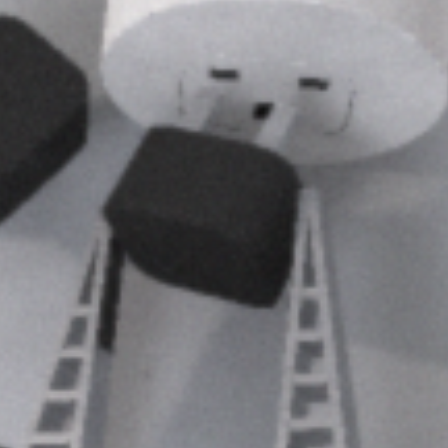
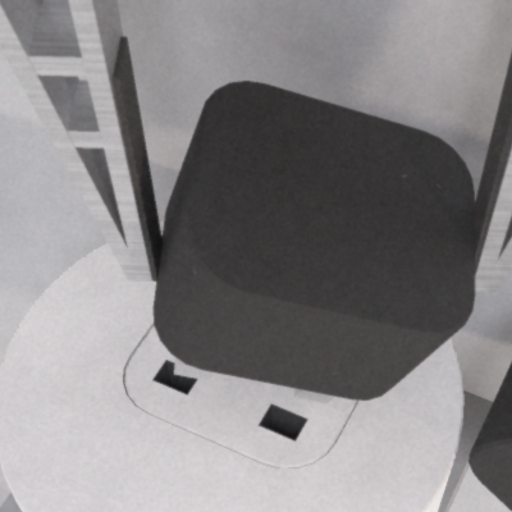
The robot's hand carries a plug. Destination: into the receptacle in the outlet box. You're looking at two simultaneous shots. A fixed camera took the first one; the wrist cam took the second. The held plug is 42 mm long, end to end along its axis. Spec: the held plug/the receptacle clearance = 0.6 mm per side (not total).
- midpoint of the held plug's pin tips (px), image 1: (264,123)
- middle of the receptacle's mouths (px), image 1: (266,97)
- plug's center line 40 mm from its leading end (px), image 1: (191,252)
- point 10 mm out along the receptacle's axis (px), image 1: (263,132)
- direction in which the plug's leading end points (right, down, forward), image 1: [0.43, -0.77, 0.47]
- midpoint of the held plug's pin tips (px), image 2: (256,332)
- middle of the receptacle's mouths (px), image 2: (253,360)
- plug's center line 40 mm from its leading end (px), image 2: (337,213)
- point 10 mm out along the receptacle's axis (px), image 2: (251,328)
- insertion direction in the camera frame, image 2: [0.00, 0.48, 0.88]
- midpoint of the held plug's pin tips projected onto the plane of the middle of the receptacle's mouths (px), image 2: (257,352)
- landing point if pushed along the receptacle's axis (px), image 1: (266,101)
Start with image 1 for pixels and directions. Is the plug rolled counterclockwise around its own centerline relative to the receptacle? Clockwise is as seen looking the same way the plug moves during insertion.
yes
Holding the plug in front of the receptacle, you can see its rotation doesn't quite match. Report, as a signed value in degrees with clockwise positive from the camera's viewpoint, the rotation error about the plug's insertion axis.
-24 degrees
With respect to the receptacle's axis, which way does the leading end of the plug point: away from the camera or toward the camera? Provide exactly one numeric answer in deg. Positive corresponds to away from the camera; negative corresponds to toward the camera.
1
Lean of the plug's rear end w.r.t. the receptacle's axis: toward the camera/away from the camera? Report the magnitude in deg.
toward, 1°
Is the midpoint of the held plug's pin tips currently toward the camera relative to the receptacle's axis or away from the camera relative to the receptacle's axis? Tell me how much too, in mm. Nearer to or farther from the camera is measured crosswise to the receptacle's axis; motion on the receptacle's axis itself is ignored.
away, 2.0 mm
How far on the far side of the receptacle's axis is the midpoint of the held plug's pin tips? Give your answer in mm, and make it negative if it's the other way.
2.0
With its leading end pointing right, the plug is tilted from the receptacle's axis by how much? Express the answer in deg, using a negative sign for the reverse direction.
22
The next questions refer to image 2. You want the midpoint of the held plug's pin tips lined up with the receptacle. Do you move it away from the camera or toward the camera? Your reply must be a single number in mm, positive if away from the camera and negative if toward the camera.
-1.7
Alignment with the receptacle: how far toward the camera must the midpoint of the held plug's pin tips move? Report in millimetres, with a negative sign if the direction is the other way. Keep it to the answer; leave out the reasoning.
1.7
